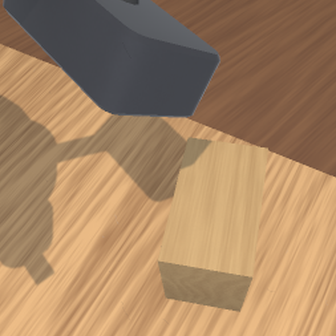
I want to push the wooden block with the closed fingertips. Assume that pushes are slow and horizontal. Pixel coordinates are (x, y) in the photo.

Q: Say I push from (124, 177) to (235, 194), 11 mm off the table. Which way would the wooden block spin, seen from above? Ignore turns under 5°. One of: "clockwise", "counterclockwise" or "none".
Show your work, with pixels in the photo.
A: In the photo, it goes mostly right.
The center of mass is at (214, 226). Projected to the push's height, it's at (213, 239).
The push's line passes above the center of mass.
Pushing right, above the center of mass, turns it clockwise.
Answer: clockwise
